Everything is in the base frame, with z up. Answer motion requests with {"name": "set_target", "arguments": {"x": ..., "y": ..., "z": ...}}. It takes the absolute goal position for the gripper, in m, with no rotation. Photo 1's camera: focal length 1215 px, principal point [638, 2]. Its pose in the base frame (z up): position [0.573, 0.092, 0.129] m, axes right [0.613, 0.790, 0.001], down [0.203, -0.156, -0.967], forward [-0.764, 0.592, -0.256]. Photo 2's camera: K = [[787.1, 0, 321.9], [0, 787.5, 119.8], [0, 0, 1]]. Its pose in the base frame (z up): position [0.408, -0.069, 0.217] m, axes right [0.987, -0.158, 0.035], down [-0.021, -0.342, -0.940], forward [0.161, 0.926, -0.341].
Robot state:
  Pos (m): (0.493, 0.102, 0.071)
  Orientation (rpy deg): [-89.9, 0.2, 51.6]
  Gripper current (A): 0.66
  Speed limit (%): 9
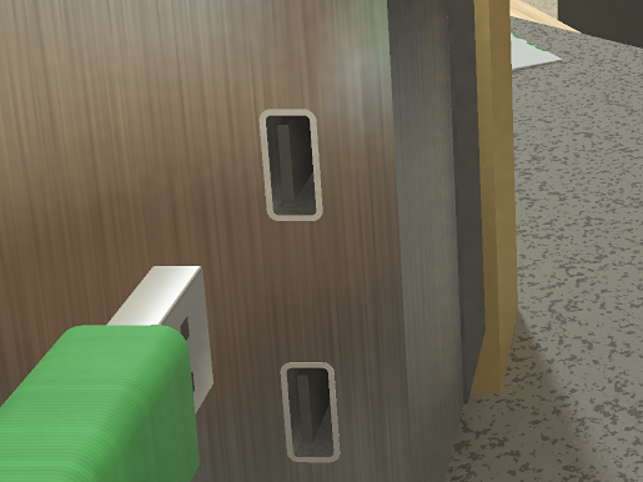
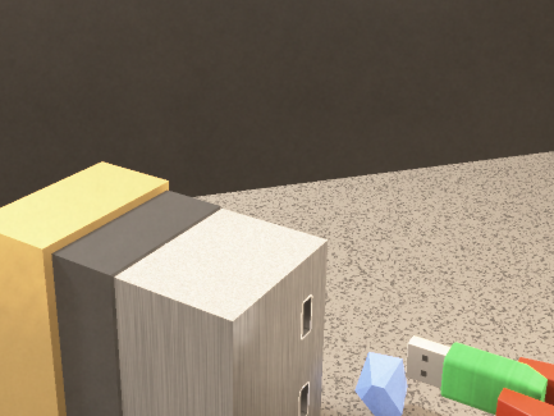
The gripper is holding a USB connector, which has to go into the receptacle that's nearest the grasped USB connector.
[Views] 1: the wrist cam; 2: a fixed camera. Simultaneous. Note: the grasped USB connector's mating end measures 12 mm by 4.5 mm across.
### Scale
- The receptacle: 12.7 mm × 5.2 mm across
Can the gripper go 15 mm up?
{"name": "set_target", "arguments": {"x": 0.493, "y": 0.102, "z": 0.086}}
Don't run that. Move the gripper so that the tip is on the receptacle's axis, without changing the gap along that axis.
{"name": "set_target", "arguments": {"x": 0.493, "y": 0.102, "z": 0.072}}
